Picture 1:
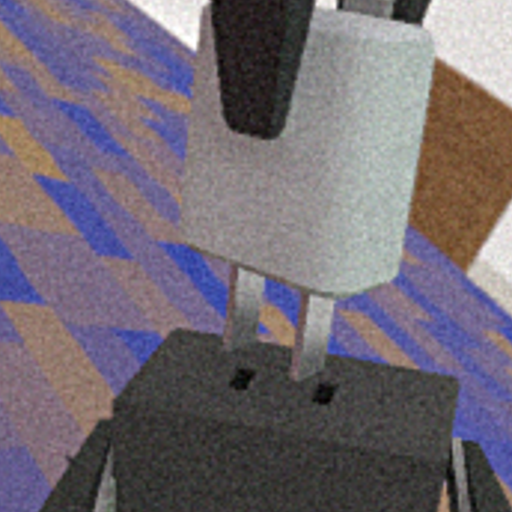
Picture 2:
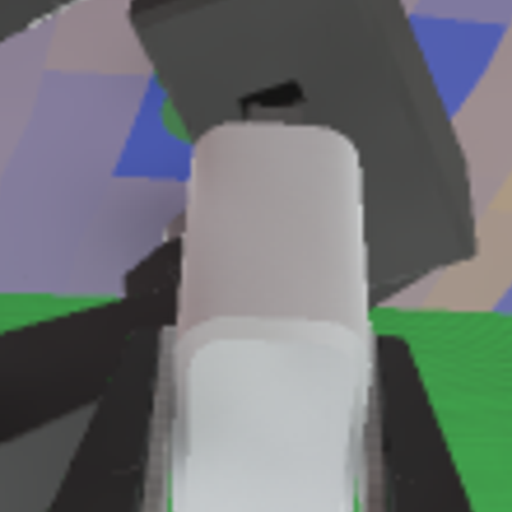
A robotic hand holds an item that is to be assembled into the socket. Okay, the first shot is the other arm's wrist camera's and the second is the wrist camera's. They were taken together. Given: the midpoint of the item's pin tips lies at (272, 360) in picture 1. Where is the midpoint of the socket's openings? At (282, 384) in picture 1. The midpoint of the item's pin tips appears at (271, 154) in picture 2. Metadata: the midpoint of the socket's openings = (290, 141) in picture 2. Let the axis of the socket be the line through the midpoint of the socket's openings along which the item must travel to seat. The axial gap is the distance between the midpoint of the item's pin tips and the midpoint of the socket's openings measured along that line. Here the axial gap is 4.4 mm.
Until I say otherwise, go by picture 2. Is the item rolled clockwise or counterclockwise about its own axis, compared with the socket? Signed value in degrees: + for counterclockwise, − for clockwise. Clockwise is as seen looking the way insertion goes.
-25.8
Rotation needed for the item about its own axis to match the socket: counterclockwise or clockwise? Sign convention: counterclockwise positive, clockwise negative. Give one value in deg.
25.8
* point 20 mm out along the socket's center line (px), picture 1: (295, 258)
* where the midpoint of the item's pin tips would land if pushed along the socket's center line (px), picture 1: (269, 387)
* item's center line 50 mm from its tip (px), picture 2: (267, 443)
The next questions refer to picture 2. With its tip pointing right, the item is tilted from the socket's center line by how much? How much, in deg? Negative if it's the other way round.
-1.4
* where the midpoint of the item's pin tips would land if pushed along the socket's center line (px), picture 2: (273, 135)
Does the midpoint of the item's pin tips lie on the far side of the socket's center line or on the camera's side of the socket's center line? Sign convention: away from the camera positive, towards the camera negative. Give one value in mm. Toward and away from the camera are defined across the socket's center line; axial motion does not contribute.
-1
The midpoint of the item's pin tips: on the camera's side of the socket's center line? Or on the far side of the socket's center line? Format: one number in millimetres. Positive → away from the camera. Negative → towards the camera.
-1
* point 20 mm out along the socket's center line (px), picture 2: (285, 236)
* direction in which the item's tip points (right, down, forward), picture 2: [-0.01, -0.67, 0.74]
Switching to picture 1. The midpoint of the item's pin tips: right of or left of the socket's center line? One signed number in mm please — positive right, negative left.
-2
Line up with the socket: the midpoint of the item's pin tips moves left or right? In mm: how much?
right, 2 mm
